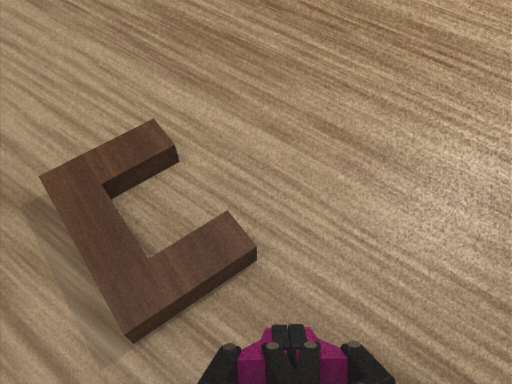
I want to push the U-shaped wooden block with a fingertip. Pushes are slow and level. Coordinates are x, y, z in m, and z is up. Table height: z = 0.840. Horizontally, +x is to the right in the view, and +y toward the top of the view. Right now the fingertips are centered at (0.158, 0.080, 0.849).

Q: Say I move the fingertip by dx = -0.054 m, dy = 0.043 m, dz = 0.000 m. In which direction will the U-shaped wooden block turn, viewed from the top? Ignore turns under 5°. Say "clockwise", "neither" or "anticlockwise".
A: neither

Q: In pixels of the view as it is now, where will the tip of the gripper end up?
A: (164, 247)

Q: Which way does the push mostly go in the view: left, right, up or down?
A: left

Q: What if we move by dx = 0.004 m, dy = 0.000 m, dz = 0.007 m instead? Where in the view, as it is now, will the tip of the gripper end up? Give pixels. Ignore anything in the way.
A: (298, 340)
